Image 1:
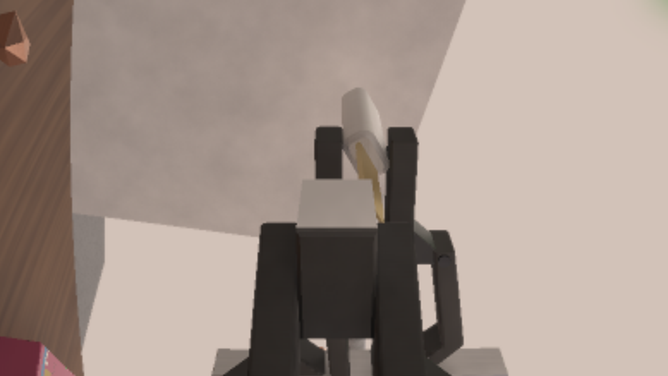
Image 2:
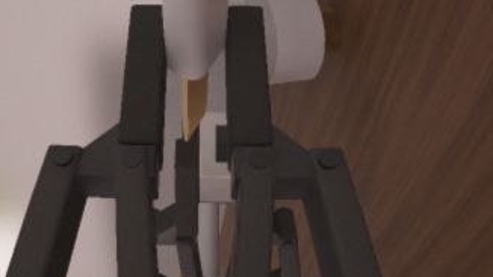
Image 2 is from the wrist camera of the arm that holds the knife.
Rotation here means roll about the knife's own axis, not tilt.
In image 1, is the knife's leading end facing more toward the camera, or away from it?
toward
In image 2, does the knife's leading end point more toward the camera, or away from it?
away
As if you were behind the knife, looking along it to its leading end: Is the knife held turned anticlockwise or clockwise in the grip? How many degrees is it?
29° clockwise
